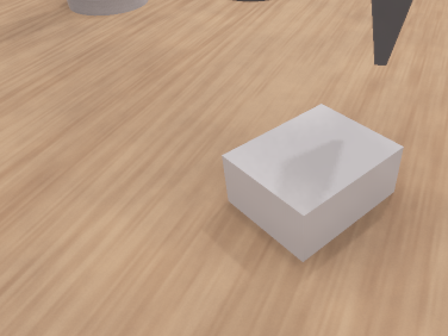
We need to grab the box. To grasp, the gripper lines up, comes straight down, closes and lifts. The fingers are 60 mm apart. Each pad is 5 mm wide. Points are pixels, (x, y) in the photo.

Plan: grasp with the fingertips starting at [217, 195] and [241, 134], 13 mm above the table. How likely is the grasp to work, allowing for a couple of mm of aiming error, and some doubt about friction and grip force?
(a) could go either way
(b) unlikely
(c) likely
b
